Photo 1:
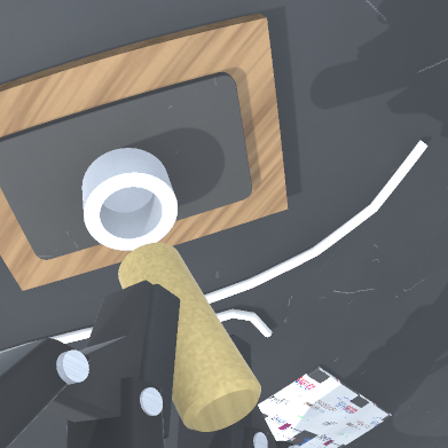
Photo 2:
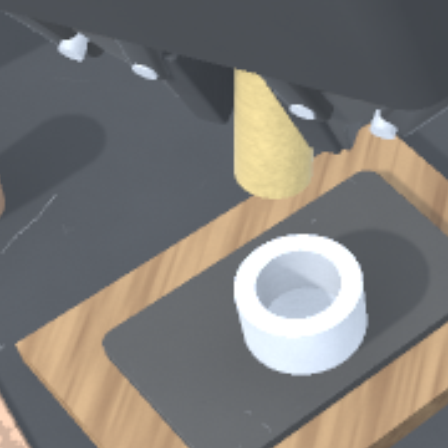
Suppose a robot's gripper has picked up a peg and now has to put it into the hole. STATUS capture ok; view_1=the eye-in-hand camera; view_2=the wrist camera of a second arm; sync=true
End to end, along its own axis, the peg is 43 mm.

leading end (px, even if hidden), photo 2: [273, 176]
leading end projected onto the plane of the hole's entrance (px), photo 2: [289, 264]
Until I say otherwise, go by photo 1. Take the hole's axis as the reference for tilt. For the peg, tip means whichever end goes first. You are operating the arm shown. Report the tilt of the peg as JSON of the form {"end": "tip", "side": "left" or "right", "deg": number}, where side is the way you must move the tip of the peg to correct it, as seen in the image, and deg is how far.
{"end": "tip", "side": "right", "deg": 9}
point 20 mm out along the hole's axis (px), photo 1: [141, 257]
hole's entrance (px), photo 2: [298, 284]
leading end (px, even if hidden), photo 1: [148, 265]
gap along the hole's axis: 30 mm
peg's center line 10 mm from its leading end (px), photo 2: [274, 140]
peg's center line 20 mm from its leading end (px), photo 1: [178, 324]
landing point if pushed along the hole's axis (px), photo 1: [132, 197]
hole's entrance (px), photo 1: [131, 213]
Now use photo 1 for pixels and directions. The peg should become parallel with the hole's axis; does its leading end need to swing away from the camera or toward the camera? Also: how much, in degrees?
1 deg away
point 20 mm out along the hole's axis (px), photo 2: [287, 226]
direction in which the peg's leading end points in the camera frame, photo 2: [-0.16, 0.61, 0.77]
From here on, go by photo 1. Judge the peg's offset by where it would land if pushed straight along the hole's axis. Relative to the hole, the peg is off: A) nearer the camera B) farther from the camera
A
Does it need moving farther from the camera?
Yes.
